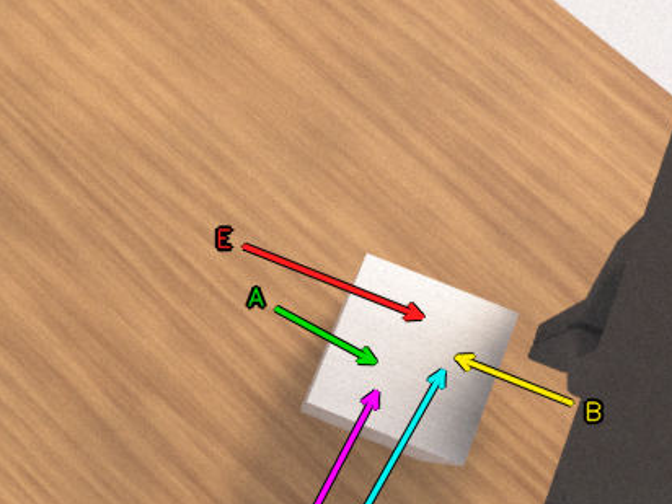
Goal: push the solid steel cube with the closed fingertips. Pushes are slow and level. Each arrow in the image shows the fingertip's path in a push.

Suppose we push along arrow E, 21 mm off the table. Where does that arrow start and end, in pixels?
From (244, 246) to (420, 316)

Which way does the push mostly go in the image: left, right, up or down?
right

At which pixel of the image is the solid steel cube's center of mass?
(396, 367)

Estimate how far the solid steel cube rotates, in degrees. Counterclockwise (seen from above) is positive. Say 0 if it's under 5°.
-30
